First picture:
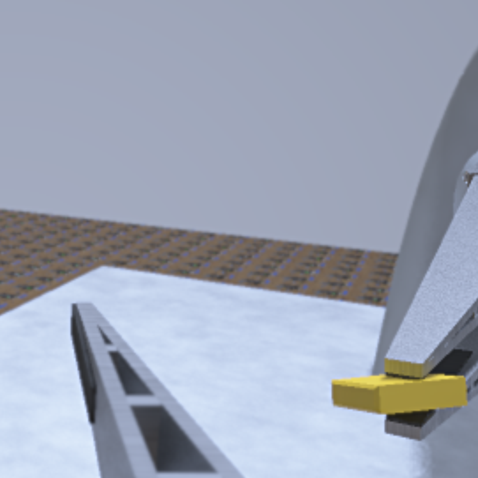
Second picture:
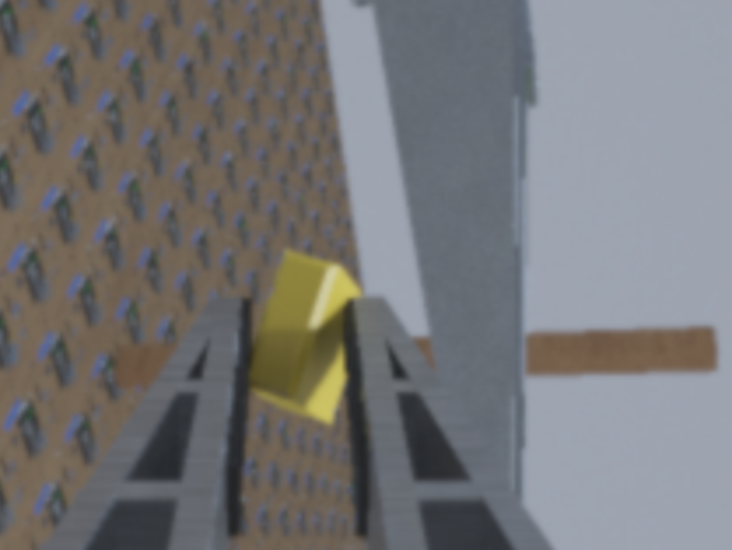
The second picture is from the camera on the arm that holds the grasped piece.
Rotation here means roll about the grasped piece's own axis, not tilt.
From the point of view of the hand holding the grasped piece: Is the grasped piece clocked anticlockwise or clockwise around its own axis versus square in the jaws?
Clockwise

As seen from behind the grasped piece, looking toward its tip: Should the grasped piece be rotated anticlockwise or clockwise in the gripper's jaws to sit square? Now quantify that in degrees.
Anticlockwise, 19°
